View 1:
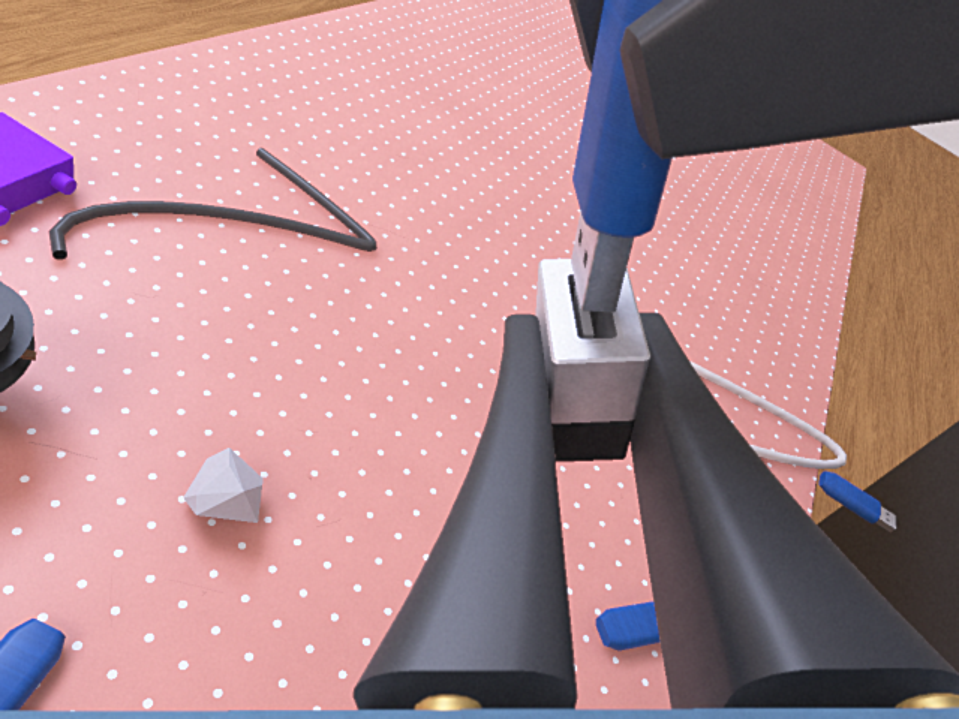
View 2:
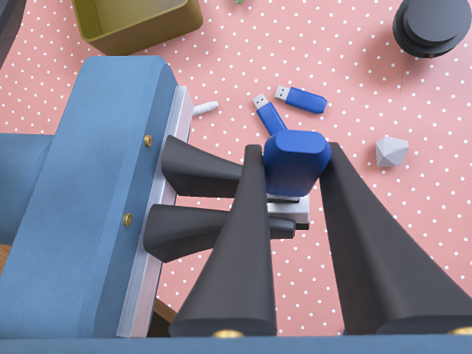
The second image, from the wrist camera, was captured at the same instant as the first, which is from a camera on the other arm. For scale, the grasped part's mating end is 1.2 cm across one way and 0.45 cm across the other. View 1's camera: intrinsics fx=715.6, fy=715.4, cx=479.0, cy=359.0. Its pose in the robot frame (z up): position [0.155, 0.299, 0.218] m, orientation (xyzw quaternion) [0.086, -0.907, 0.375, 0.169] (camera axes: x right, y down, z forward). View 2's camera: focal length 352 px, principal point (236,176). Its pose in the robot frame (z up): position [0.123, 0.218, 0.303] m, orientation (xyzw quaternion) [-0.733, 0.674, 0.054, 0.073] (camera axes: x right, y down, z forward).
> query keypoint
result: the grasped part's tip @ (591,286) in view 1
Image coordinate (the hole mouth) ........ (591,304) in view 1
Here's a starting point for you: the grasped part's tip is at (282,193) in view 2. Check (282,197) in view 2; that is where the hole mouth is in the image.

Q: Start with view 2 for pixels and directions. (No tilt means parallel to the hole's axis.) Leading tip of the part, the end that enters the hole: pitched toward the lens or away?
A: Away

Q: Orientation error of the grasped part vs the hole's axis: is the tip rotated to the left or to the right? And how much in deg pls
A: left, 8°

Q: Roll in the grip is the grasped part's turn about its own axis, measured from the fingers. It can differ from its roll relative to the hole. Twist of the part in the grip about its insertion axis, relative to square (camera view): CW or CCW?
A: CW

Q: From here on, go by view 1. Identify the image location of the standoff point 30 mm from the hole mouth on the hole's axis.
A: (619,97)

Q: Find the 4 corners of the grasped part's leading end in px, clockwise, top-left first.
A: (570,262), (601,264), (615,313), (580,311)

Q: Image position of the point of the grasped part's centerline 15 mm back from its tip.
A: (615,181)

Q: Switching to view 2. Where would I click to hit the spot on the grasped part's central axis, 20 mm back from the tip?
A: (288,177)

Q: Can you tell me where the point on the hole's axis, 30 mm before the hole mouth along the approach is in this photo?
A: (275,162)

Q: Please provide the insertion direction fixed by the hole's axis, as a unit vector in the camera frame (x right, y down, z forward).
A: [0.19, 0.42, 0.89]

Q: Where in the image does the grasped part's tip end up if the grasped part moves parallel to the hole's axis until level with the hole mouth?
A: (283,196)

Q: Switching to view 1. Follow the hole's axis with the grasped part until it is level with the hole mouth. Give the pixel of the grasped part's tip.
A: (589,303)
